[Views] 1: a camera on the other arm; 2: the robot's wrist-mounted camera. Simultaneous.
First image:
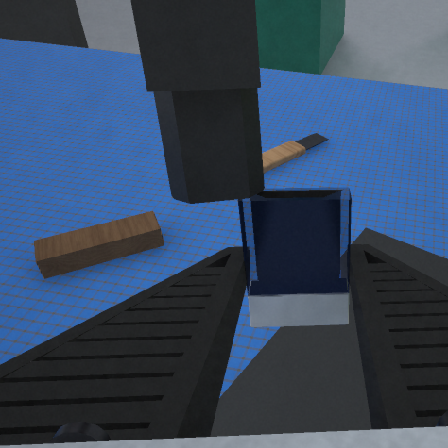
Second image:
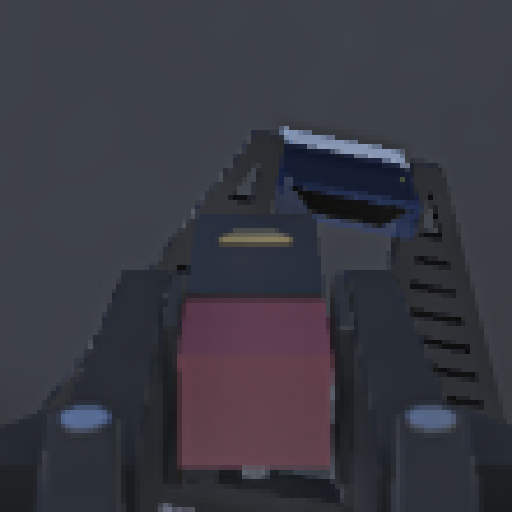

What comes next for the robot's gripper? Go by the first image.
Turn the grasped part 11 degrees clockwise, as seen from its tail end. Move the grasped part 15 mm to the right and 3 mm away from the viewer. Then guide it straight in.
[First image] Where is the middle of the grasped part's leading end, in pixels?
(219, 198)
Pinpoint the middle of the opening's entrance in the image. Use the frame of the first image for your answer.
(295, 193)
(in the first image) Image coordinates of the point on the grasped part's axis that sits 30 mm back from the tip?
(199, 33)
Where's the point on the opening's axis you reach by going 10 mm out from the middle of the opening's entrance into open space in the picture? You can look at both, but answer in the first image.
(293, 147)
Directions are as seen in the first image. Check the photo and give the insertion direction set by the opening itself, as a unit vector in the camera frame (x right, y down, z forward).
[-0.01, 0.89, 0.46]
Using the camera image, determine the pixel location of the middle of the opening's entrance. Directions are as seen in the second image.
(349, 209)
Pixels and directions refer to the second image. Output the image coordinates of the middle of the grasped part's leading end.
(255, 221)
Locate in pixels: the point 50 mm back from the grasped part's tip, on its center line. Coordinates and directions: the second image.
(255, 342)
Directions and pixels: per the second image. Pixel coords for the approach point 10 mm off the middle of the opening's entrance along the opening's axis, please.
(353, 229)
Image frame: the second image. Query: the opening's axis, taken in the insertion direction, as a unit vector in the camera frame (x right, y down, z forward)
[0.00, -0.31, 0.95]
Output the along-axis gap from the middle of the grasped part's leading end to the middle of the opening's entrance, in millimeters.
1 mm
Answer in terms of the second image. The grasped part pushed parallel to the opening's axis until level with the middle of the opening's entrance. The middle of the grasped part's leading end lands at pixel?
(255, 219)
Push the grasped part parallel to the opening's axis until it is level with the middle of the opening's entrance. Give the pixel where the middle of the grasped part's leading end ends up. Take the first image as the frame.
(220, 204)
